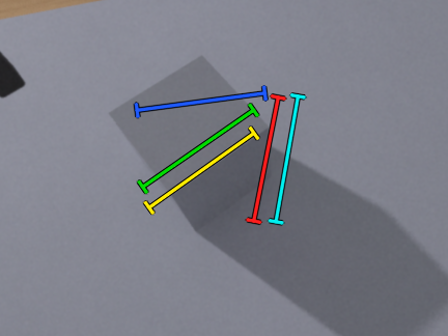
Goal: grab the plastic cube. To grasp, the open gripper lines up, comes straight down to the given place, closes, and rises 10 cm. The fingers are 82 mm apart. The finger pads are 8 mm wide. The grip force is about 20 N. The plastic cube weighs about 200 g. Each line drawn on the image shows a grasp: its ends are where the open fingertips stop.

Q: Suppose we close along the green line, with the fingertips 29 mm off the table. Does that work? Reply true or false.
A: true
